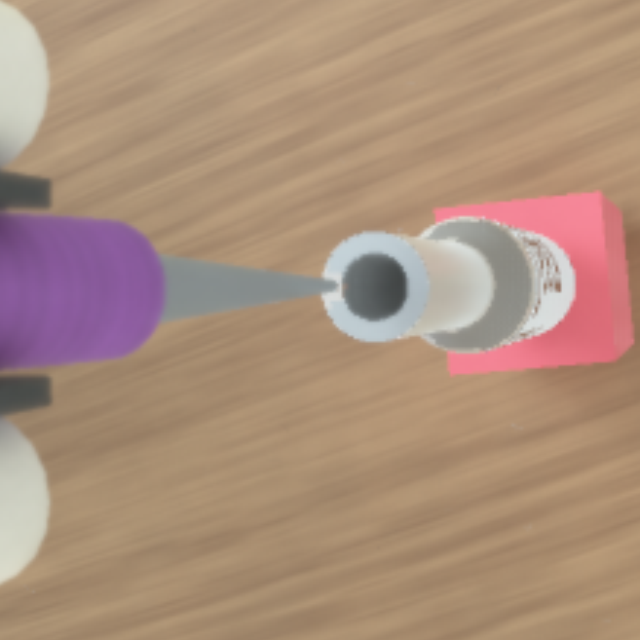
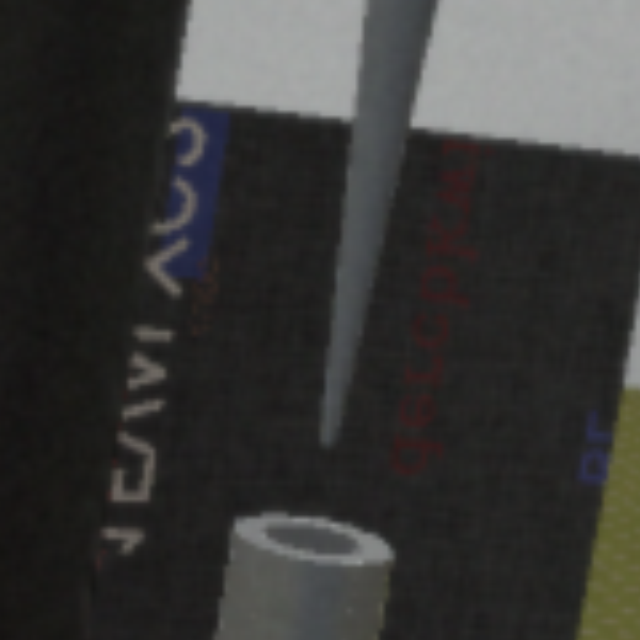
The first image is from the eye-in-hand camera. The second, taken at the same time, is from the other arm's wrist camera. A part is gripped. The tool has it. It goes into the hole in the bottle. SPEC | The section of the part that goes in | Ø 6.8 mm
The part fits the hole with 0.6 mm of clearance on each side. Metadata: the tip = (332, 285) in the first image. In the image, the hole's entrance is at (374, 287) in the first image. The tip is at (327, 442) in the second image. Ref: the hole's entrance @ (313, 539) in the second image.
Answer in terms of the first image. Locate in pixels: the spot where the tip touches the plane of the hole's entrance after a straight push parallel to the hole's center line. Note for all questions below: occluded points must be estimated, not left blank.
(351, 285)
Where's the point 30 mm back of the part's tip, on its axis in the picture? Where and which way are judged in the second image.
(389, 76)
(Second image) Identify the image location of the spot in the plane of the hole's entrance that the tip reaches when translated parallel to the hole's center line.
(310, 547)
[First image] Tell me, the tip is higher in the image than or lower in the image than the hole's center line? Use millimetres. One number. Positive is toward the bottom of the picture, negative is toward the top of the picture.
-0.2
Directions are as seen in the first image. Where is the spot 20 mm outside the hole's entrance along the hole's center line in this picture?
(330, 287)
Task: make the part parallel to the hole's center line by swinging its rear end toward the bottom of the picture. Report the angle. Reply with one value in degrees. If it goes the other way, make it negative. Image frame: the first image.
0
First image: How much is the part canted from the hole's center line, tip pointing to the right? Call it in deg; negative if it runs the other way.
7
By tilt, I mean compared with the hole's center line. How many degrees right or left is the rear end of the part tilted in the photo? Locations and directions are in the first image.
7° left.
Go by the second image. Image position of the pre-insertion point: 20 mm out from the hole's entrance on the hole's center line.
(353, 298)
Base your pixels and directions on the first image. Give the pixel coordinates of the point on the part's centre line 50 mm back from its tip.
(96, 289)
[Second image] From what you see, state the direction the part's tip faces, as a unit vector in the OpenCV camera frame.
[-0.16, 0.95, 0.28]
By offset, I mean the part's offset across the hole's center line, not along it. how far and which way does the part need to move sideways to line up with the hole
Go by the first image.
2.8 mm right
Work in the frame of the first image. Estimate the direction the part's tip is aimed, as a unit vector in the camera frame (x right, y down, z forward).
[0.37, 0.00, 0.93]
